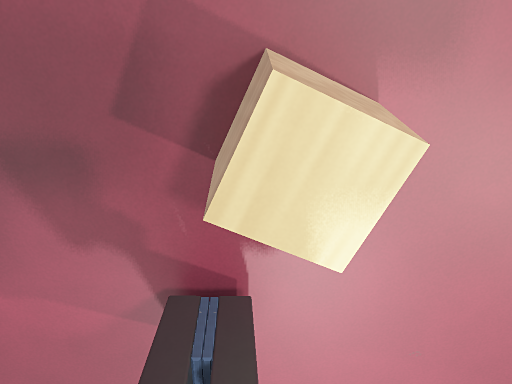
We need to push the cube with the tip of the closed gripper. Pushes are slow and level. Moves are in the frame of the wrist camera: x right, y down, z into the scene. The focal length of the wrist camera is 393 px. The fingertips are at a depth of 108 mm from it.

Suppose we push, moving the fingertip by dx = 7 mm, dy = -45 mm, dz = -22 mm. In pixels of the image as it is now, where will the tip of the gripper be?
(233, 147)

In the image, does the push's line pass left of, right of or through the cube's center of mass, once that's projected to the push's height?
Left of it

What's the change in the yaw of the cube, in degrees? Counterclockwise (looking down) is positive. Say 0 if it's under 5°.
-17
